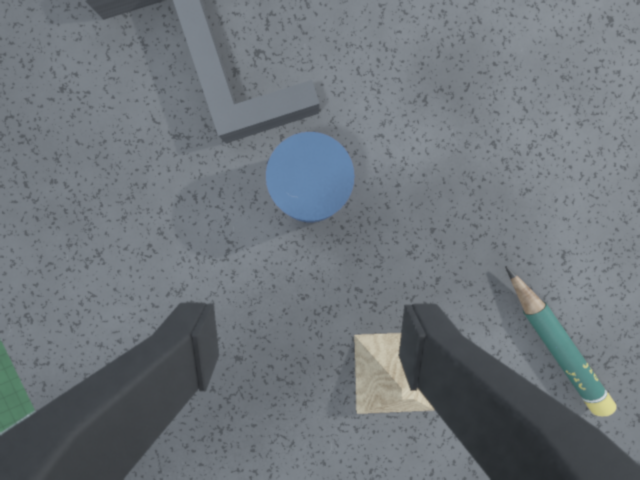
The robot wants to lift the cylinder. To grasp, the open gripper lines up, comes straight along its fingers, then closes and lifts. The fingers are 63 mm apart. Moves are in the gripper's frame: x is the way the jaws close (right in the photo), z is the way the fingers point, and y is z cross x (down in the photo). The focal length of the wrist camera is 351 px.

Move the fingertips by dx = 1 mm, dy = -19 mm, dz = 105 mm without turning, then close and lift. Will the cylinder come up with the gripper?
Yes.

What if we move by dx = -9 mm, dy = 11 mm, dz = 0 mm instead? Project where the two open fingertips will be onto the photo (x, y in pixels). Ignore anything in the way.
[194, 356] and [373, 356]

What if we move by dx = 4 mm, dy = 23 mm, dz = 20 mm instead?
[244, 347] and [394, 347]

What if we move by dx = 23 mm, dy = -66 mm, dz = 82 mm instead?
[294, 116] and [421, 118]

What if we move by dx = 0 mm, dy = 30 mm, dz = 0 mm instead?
[224, 398] and [392, 397]

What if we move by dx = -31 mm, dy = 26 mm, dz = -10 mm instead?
[125, 410] and [311, 410]

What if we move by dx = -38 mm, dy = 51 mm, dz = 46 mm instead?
[172, 359] and [296, 359]

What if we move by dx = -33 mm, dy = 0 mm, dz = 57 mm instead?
[179, 259] and [307, 260]

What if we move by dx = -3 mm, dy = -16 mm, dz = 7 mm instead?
[210, 278] and [393, 279]
